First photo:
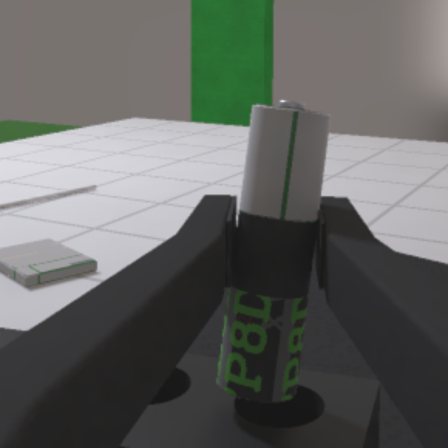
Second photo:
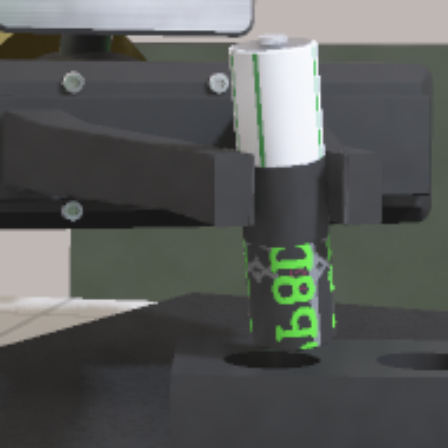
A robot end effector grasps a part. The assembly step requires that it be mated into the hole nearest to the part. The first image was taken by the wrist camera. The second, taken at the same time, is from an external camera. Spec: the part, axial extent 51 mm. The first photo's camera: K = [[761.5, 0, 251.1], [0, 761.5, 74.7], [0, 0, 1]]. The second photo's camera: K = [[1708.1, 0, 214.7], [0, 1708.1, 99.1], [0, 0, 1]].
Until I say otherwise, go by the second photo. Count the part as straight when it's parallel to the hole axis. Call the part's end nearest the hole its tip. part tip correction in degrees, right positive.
-4
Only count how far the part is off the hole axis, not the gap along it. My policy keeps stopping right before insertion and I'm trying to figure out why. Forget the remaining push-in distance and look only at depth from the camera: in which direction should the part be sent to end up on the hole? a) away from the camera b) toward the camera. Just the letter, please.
b
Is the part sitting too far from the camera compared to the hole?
Yes
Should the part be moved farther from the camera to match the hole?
No
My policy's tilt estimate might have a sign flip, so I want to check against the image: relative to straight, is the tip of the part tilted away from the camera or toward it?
The tip is tilted away from the camera.
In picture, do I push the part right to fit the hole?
No
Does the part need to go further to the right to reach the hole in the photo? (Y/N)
N
